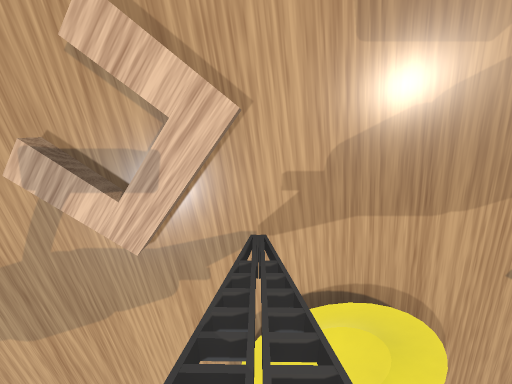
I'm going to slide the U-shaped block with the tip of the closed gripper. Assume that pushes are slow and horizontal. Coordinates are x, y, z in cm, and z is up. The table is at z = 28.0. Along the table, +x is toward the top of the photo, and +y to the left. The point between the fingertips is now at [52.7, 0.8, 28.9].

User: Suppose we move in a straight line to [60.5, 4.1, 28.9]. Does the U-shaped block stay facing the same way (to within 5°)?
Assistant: No
